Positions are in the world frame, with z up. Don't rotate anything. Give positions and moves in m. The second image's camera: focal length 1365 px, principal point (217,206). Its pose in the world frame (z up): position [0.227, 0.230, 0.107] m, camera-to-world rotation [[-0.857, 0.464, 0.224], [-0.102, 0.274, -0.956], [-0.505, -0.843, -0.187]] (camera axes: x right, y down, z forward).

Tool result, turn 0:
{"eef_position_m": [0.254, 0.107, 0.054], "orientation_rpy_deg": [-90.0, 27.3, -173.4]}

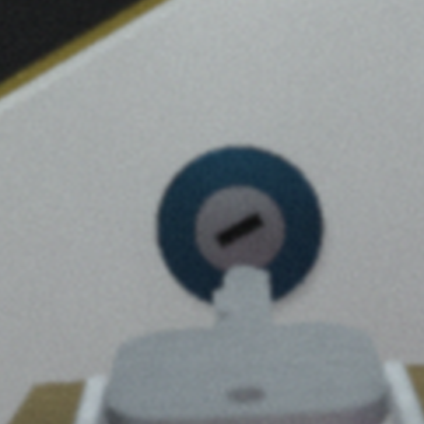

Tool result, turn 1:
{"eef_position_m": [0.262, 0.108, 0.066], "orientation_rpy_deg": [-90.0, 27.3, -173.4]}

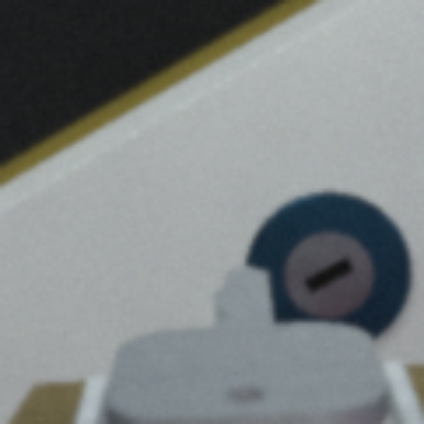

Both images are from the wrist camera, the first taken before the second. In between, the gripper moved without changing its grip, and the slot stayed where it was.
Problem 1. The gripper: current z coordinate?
0.066 m
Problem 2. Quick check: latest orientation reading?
[-90.0, 27.3, -173.4]
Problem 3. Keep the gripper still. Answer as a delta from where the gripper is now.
[0.000, 0.000, 0.000]
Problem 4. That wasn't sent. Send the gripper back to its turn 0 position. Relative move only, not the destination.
[-0.008, -0.001, -0.012]
